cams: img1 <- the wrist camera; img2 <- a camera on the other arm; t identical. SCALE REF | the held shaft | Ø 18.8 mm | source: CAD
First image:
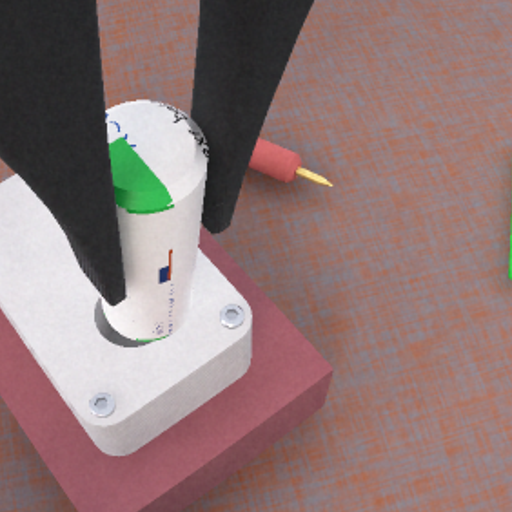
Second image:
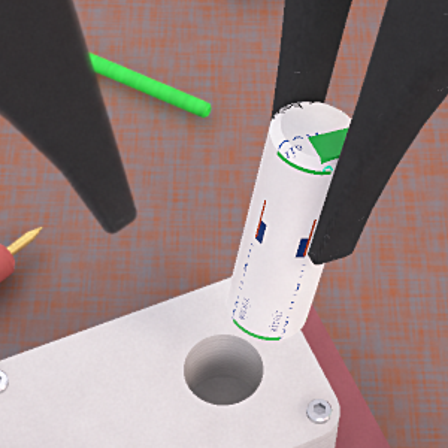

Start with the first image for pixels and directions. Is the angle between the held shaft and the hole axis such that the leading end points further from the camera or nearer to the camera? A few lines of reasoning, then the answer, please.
Leading end at (146, 302)
50 mm back along its center line: (143, 184)
If it were straight, that would be at (112, 152)
The difference has a component of 35.3 px nearer to the camera
At about 4.96 px/mm, that's 35.3 / 4.96 = 7.1 mm
Its back end leans asin(7.1 / 50) = 8° that way, so its leading end points further from the camera
So: Further
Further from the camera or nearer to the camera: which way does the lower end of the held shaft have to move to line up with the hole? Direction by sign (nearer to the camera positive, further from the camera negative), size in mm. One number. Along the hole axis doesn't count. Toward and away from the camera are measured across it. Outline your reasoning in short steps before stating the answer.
The first image: leading end at (146, 302), hole at (133, 311)
The second image: leading end at (265, 310), hole at (223, 369)
Let g be the gap along the axis, d the offset away from the first image's camera, and s the offset to the right in the first image
s ≈ 3.5 mm
In the first image it looks 1.2 mm out along the axis: 0.48 g + 0.88 d - 0.02 s = 1.2
In the second image it looks 9.5 mm across the axis (right is positive): -1.0 d - 0.02 s = 9.5
Solving: g = 20.2 mm, d = -9.6 mm
So: -9.6
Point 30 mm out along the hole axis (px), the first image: (115, 244)
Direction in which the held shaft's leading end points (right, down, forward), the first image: [0.00, 0.42, 0.91]
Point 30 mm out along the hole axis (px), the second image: (224, 300)
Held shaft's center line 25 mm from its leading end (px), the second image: (285, 242)
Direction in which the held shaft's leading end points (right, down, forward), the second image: [-0.17, 0.70, 0.69]
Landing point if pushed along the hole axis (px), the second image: (263, 355)
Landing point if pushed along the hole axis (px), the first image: (156, 342)
